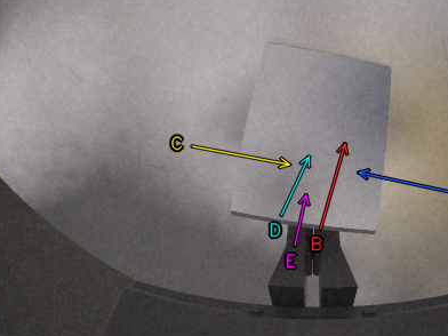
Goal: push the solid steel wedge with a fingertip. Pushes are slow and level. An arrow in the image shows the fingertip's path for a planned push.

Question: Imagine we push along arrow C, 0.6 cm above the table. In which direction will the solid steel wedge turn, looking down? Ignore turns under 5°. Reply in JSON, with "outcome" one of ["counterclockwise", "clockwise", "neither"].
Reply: {"outcome": "counterclockwise"}
